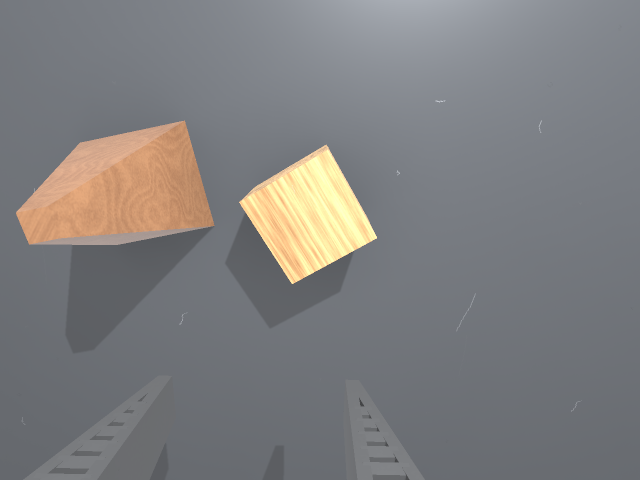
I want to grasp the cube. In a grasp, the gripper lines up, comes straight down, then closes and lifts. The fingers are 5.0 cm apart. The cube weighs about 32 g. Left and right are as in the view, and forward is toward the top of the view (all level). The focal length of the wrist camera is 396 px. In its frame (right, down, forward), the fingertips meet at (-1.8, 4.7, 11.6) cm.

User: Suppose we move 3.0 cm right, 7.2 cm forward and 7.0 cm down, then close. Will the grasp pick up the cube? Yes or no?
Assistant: No

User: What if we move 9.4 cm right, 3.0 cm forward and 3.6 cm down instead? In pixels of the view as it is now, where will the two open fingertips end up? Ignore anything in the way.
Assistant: (461, 260) and (600, 263)

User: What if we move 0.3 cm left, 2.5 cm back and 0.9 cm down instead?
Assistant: (182, 442) and (332, 446)
